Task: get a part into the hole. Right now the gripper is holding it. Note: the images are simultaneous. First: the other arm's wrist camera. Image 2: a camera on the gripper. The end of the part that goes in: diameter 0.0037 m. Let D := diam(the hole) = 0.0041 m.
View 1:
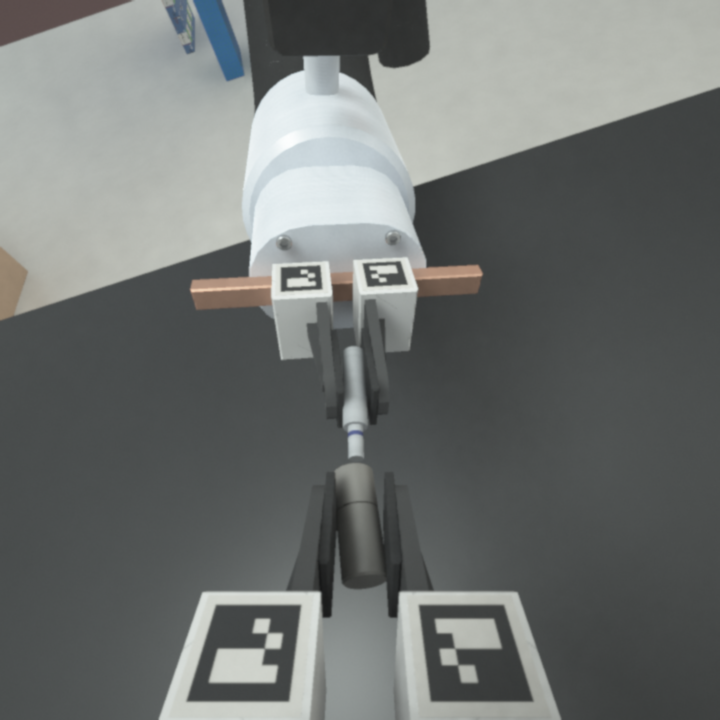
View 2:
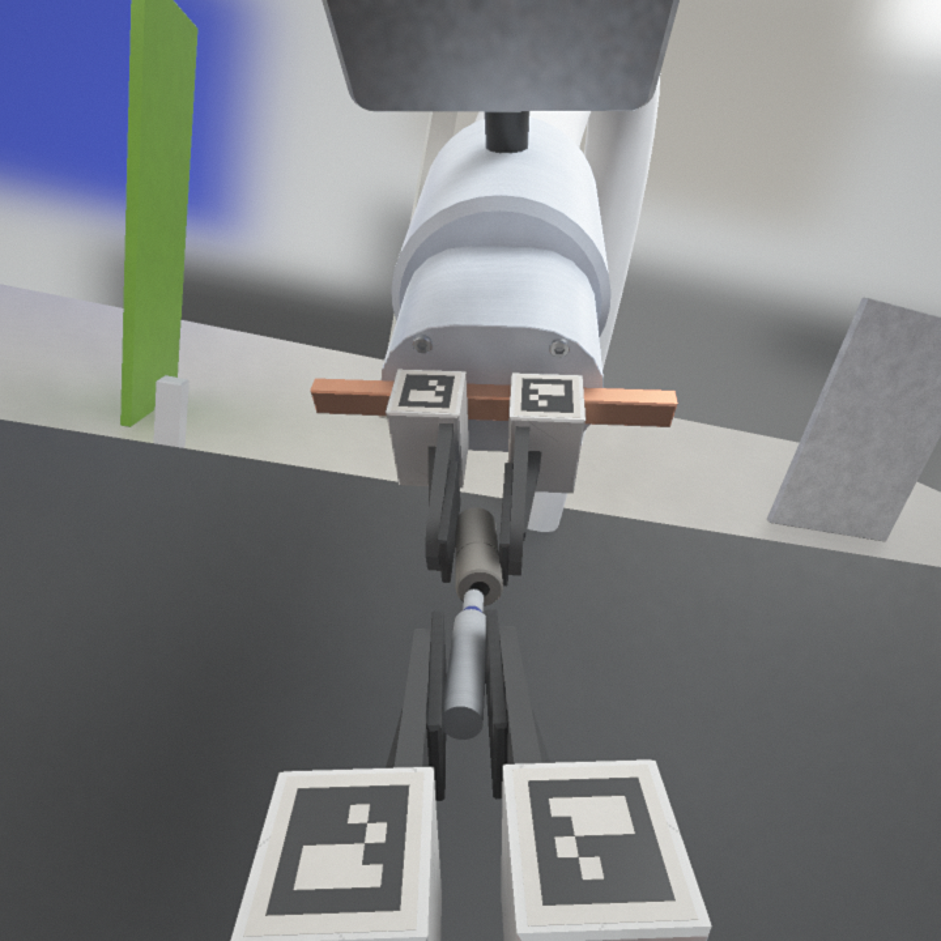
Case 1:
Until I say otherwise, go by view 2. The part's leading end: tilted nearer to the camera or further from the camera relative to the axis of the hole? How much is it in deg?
further, 7°

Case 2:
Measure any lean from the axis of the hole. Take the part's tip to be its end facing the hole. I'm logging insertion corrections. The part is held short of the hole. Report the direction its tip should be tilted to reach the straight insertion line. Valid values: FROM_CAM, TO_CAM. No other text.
TO_CAM

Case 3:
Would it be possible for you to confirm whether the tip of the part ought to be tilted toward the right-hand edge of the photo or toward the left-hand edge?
It ought to be tilted toward the left-hand edge.
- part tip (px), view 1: [356, 458]
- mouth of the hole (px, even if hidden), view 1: [352, 472]
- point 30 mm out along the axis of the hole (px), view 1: [341, 376]
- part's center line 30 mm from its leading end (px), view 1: [353, 357]
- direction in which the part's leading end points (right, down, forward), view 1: [0.03, 0.80, -0.60]
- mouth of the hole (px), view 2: [479, 589]
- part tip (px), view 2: [473, 597]
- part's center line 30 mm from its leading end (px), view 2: [462, 714]
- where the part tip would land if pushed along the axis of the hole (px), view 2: [473, 587]
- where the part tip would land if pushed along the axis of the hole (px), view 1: [357, 470]

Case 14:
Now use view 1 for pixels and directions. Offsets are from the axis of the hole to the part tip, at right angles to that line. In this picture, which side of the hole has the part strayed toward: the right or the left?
It has strayed toward the right.

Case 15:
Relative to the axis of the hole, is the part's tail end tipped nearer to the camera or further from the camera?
nearer

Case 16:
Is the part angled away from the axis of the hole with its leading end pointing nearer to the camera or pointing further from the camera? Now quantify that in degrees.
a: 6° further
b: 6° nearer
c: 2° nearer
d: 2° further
a
